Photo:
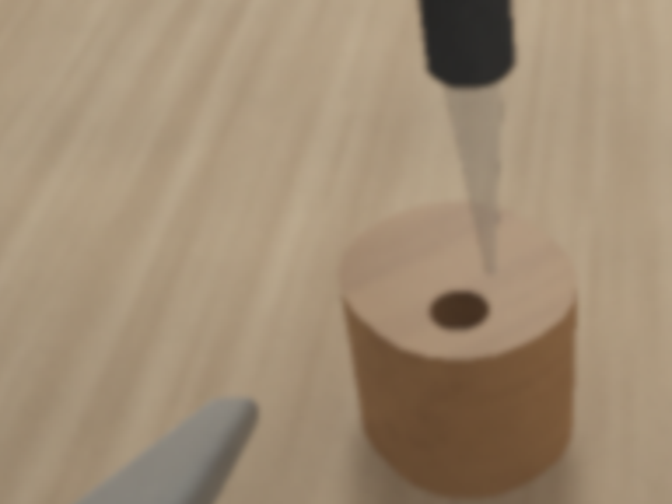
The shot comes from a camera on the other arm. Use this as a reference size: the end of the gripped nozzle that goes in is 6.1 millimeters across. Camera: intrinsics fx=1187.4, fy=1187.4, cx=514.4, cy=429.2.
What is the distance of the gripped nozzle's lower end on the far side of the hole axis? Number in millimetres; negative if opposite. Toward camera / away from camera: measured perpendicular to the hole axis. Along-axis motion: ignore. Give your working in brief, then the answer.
Lower end at (490, 271), hole at (459, 310)
Gap along the axis ≈ 5.6 mm
Pushed straight in, it lands at (492, 311)
Its miss has a component of 2.5 px to the near side
Scale that way ≈ 5.96 px/mm
Offset = 2.5 / 5.96 = 0.4 mm
Answer: -0.4

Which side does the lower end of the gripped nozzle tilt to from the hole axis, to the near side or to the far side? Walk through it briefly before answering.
If it were straight, the gripped nozzle would be seen about 50° from end-on
It's seen about 59° from end-on
Its top leans 59 - 50 = 9° to the far side, so its lower end points to the near side
Answer: Near side
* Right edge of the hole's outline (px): (490, 308)
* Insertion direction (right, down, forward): [0.02, 0.68, 0.73]
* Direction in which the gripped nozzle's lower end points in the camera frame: [0.07, 0.78, 0.62]
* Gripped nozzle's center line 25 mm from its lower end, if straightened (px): (482, 61)
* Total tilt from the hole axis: 9°
